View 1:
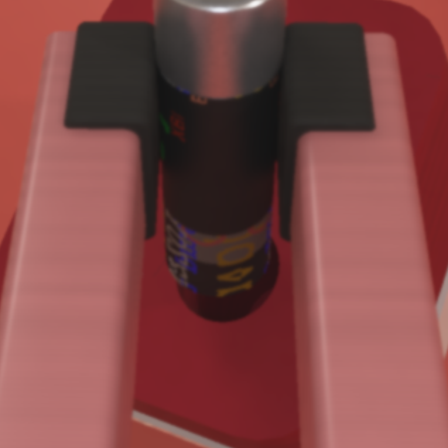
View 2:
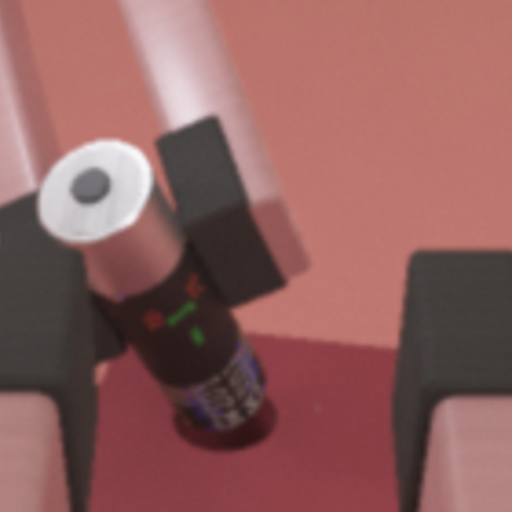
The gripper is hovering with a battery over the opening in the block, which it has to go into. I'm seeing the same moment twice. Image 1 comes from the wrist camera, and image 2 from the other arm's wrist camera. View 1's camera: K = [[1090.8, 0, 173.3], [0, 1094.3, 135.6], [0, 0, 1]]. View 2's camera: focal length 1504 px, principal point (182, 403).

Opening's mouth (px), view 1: (226, 268)
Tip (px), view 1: (217, 255)
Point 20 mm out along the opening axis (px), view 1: (174, 219)
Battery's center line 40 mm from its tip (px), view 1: (219, 35)
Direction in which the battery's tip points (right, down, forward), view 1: [0.02, 0.68, 0.73]
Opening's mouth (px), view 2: (225, 417)
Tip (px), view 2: (219, 388)
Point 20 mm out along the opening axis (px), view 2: (221, 308)
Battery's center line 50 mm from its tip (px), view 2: (93, 189)
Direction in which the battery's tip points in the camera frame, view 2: [0.32, 0.46, 0.83]
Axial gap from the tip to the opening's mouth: 5.7 mm
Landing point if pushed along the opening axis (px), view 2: (220, 418)
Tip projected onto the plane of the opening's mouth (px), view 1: (230, 267)
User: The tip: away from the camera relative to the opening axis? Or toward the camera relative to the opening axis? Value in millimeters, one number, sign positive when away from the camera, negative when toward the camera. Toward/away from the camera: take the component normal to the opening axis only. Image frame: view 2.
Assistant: -0.1
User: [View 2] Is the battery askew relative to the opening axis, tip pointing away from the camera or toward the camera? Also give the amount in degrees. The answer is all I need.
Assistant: Away, 21 deg
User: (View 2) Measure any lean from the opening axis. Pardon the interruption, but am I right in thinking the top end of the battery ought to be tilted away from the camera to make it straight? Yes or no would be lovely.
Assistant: Yes
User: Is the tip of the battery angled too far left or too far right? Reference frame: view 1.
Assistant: Too far left
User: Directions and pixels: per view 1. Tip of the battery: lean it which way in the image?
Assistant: Right
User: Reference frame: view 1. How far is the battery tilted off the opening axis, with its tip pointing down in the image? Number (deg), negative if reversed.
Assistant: +17
